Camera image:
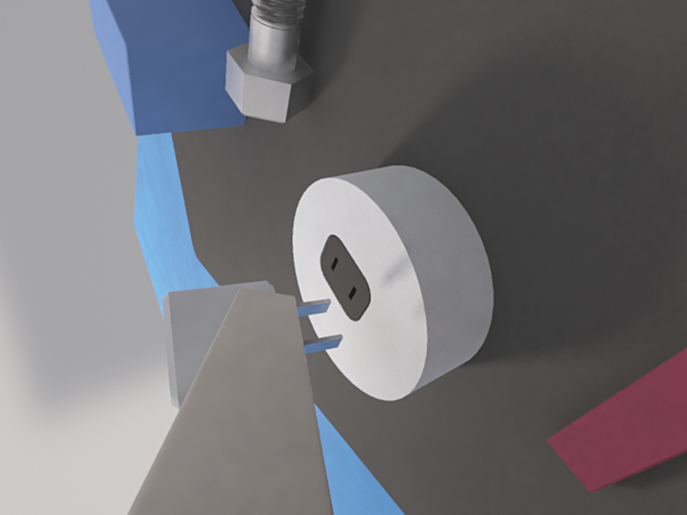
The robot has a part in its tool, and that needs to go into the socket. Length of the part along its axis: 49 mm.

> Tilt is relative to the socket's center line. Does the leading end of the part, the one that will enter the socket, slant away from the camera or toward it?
toward

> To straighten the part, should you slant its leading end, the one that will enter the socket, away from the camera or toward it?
away

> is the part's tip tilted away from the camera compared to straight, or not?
no

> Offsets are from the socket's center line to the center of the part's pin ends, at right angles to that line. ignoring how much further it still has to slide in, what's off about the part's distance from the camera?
it's too close

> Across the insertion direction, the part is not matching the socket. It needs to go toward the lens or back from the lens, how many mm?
Back from the lens, 5.8 mm.

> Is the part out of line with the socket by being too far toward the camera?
Yes

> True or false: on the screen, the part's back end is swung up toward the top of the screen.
True

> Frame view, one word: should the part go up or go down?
up
